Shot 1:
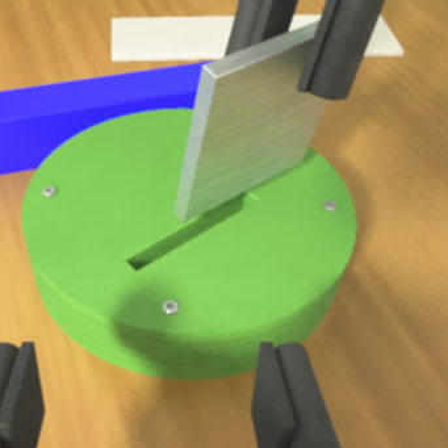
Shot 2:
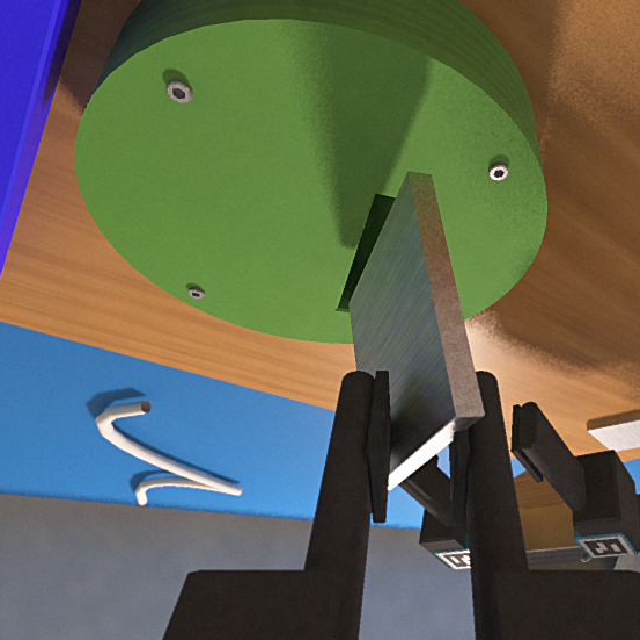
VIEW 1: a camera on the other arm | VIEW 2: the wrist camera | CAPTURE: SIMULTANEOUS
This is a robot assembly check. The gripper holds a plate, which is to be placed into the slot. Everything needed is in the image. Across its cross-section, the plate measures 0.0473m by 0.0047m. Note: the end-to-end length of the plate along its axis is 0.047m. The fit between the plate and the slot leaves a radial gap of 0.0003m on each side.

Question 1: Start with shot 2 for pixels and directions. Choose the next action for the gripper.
Tilt the plate's tail end 9 deg to the left and 2 deg nearer to the camera, pivoting on its leading end. Roll it 2 deg anticlockwise, as seen from its tail end. Shift the plate 4.4 mm to the left and 16.2 mm further from the camera. Then push it straight in.
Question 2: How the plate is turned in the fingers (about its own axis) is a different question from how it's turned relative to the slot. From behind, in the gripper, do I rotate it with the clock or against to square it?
against
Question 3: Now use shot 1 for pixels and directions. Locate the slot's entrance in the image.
(194, 227)
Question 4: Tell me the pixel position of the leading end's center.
(240, 185)
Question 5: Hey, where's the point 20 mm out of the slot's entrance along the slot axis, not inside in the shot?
(199, 173)
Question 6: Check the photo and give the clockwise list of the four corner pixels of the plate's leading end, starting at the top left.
(173, 212), (291, 152), (301, 161), (183, 223)
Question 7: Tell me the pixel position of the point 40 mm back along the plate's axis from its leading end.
(280, 67)
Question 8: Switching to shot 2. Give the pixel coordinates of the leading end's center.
(383, 248)
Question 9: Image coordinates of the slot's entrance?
(363, 262)
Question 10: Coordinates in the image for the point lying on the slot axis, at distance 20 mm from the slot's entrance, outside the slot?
(359, 331)
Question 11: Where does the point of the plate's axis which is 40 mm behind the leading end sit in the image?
(411, 422)
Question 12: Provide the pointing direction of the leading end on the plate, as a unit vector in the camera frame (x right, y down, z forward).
[-0.16, -0.89, 0.43]
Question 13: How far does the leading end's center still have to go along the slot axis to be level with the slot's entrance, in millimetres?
7.9 mm
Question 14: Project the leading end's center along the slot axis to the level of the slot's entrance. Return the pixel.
(384, 220)
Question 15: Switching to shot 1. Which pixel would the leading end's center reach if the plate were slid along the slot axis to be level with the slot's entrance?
(237, 206)
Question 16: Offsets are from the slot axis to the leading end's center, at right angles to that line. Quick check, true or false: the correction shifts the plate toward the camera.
True
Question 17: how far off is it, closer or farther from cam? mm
farther, 11.6 mm
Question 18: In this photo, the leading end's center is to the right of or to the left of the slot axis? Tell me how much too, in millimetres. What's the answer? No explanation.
Right, 12.2 mm
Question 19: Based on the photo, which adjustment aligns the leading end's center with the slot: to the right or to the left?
Left
